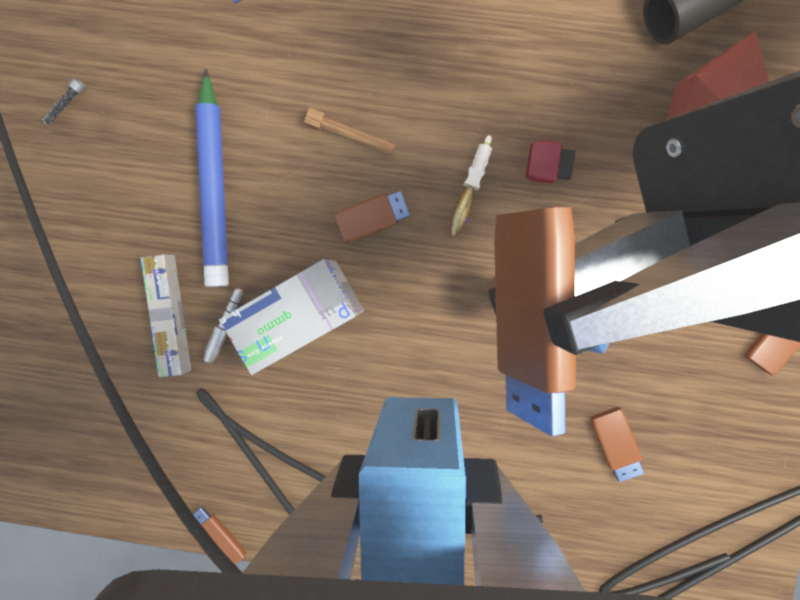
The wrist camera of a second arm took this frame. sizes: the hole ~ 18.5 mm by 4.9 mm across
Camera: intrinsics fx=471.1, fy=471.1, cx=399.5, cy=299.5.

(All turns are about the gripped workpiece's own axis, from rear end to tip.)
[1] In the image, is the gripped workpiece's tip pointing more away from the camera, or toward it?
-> away

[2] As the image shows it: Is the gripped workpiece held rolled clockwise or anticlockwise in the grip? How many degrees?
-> 10° anticlockwise
